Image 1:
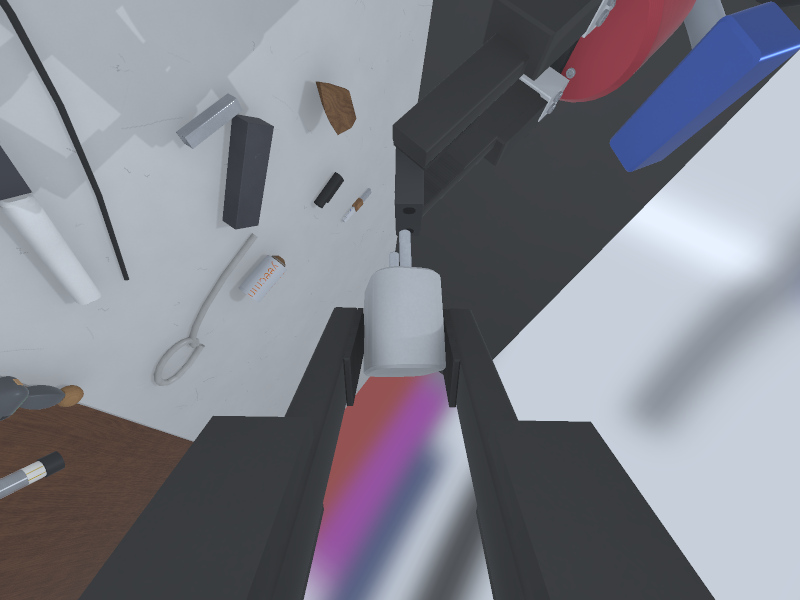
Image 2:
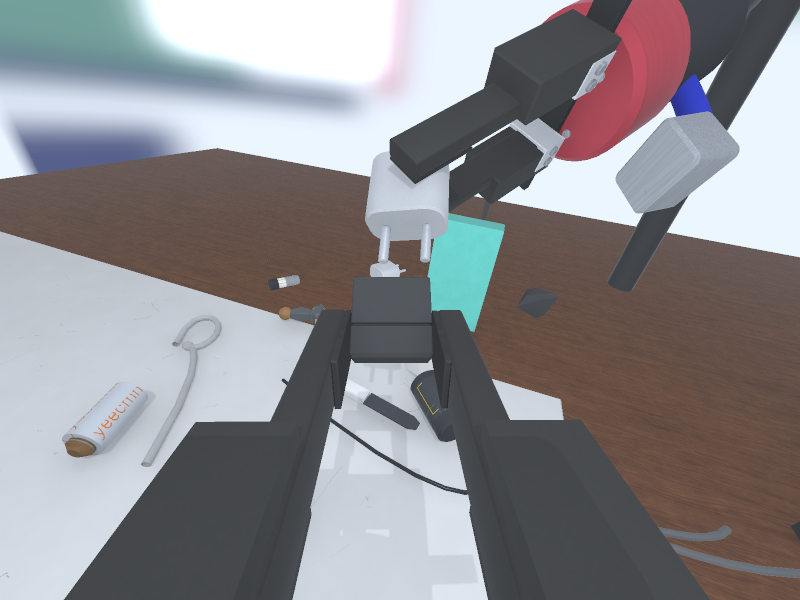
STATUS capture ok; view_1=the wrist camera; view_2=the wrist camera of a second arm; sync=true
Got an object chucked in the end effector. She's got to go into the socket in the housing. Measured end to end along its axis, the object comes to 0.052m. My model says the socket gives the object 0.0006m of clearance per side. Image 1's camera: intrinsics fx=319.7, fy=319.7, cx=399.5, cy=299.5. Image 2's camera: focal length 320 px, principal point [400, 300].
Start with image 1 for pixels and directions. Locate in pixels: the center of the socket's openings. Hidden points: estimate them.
[408, 221]
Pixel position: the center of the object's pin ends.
[398, 243]
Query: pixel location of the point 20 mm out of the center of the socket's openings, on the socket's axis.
[408, 265]
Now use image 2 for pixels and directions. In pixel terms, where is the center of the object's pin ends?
[403, 261]
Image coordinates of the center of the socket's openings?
[391, 282]
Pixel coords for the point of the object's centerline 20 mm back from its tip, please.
[406, 223]
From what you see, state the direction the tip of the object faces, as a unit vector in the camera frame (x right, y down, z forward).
[-0.08, 0.93, -0.35]
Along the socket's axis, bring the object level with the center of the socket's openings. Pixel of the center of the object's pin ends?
[403, 287]
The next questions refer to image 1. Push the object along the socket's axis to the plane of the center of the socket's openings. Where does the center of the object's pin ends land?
[399, 215]
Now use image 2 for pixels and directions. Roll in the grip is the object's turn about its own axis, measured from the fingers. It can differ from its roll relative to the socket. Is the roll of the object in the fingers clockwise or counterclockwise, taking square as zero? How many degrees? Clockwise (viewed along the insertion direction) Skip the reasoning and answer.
14 deg clockwise
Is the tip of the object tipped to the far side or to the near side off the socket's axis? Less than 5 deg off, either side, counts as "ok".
ok
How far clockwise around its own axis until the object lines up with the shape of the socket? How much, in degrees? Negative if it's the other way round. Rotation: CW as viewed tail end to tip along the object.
-14
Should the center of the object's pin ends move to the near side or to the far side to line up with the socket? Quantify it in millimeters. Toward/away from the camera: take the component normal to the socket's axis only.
4 mm to the near side
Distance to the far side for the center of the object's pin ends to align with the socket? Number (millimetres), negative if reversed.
-4
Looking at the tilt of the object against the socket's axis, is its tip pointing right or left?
Left
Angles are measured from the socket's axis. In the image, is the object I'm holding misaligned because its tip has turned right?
No
